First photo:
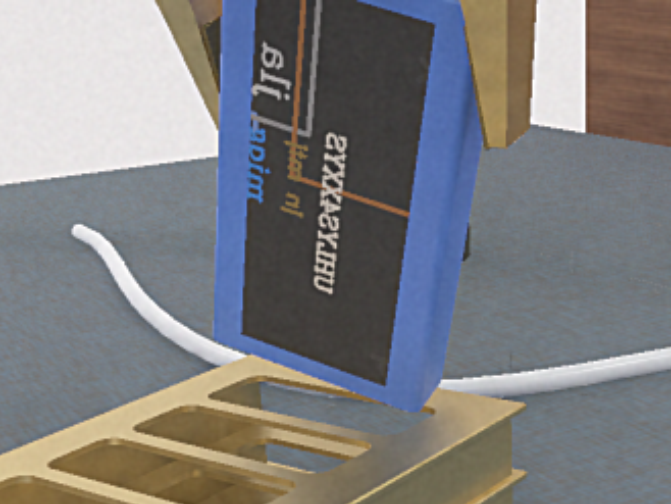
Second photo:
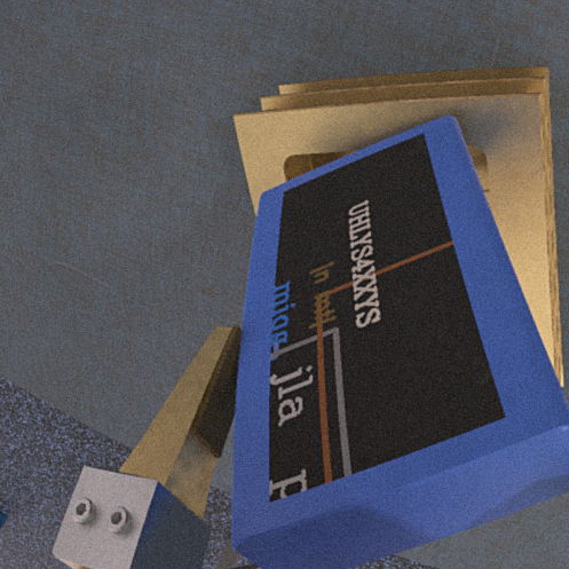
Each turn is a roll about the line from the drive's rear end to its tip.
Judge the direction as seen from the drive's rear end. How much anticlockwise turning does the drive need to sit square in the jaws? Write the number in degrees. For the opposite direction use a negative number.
-11
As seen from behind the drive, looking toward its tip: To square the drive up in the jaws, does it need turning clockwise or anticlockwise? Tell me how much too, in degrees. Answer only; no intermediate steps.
clockwise, 11°
